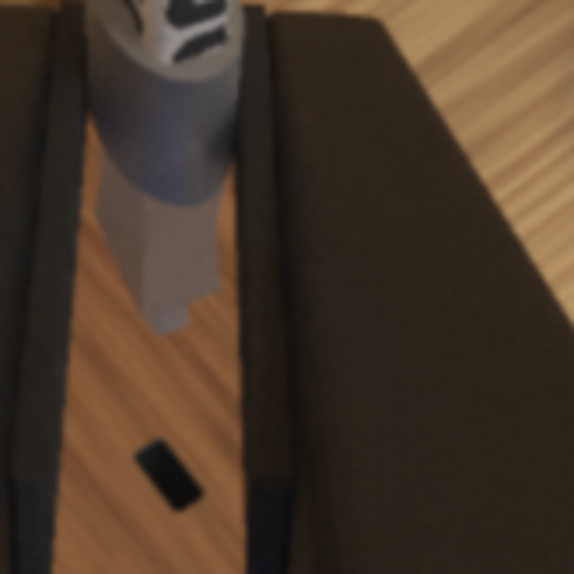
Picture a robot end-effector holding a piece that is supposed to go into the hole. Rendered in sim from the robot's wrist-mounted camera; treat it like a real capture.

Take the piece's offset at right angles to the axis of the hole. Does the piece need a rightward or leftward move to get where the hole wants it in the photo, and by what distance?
Rightward, 1 mm
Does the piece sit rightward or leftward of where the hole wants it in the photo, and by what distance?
Leftward, 1 mm
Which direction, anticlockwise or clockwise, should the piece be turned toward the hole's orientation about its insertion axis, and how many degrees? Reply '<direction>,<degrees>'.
anticlockwise,13
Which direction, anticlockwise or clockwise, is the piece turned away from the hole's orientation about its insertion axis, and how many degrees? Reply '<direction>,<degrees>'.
clockwise,13
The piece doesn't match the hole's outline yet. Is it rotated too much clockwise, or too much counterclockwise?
It's rotated too much clockwise.
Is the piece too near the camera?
Yes
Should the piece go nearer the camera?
No
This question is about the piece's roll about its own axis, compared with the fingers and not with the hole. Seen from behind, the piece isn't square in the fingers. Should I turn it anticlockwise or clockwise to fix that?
clockwise
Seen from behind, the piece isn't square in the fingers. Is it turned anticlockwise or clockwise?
anticlockwise
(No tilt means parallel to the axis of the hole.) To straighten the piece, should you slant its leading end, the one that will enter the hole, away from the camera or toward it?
toward
